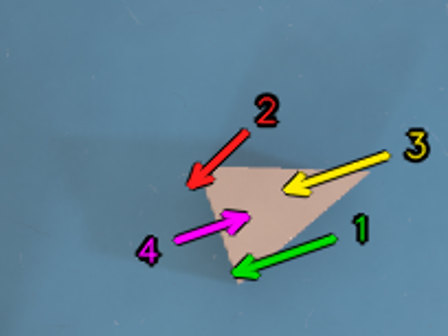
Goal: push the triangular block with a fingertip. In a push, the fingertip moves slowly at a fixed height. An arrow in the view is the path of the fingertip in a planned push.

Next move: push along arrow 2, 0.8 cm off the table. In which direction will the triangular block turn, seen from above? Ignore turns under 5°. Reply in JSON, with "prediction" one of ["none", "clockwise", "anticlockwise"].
{"prediction": "anticlockwise"}
